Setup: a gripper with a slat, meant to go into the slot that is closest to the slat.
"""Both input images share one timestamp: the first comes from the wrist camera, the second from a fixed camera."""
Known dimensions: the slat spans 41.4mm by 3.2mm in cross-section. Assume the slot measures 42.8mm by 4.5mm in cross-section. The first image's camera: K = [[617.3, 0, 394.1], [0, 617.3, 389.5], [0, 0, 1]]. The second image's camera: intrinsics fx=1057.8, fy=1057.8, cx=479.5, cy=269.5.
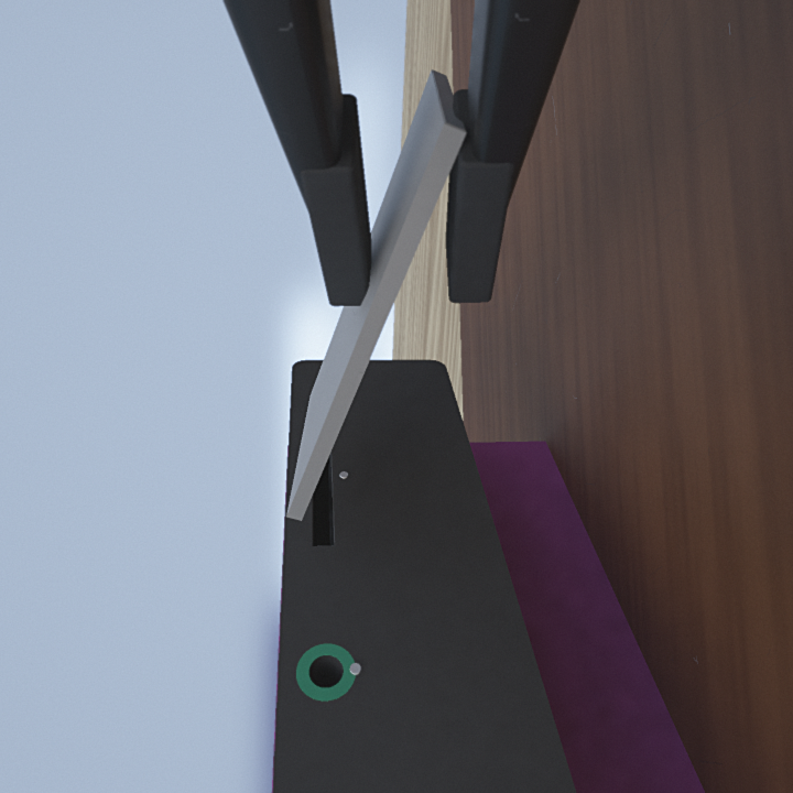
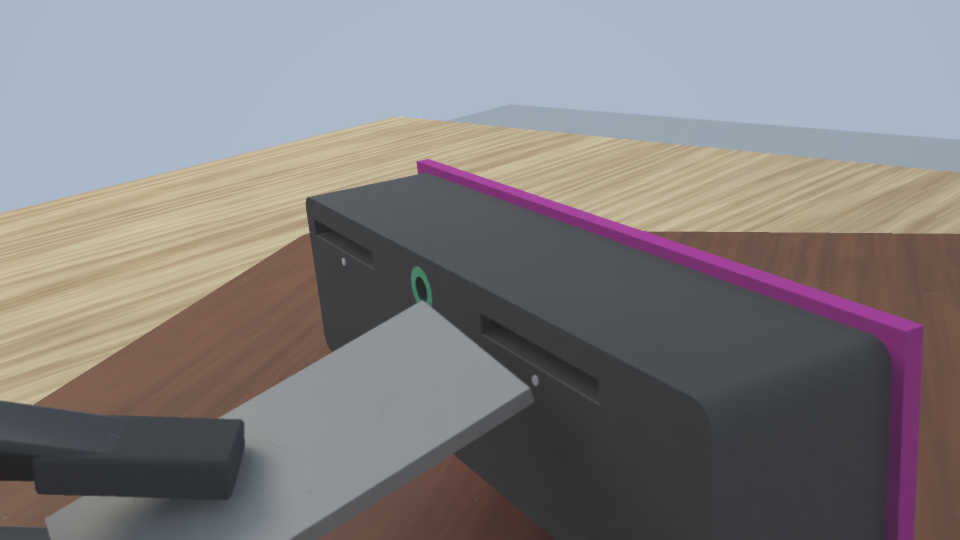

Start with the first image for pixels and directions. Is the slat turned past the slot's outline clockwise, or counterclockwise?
clockwise
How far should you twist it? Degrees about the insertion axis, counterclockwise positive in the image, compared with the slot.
+7
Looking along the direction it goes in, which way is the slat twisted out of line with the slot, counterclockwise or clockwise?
It's twisted 7° clockwise out of line.
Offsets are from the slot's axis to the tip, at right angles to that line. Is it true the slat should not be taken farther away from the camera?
No
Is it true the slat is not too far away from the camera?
Yes
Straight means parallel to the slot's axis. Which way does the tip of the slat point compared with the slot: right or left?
Left
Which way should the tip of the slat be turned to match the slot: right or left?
Right
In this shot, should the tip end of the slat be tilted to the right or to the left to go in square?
It should be tilted to the right.
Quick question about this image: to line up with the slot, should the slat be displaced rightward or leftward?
It should be displaced rightward.
